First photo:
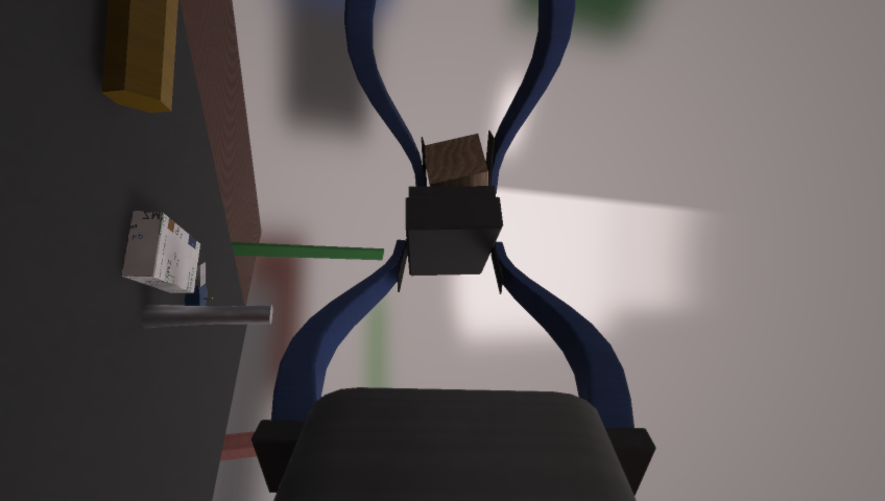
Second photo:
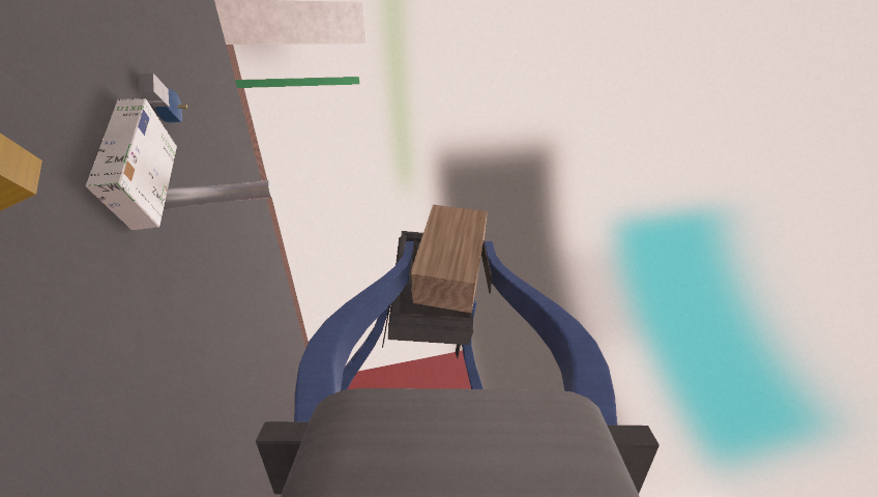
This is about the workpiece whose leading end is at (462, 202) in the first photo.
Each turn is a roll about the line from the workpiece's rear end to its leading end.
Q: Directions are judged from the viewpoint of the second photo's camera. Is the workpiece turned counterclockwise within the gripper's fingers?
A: No

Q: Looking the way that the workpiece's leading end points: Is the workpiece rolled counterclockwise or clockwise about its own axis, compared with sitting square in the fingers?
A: Clockwise

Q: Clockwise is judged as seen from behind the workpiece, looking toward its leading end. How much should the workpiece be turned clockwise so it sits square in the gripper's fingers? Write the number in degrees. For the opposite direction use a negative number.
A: -11.0
